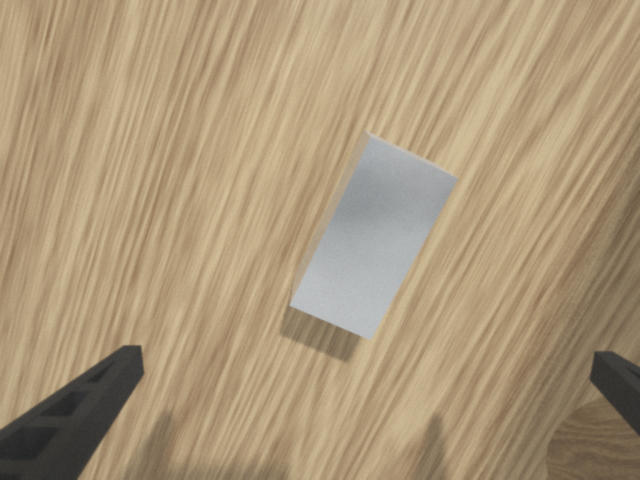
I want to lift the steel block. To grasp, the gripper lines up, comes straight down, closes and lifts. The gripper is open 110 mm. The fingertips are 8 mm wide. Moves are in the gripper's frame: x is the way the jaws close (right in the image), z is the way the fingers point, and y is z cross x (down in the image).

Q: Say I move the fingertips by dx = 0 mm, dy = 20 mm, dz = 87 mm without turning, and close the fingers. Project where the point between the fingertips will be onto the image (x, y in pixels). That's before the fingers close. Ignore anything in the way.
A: [350, 297]

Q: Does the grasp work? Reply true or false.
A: false

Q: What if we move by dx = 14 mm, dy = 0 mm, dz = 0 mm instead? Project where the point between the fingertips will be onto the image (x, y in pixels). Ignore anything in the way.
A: [422, 363]
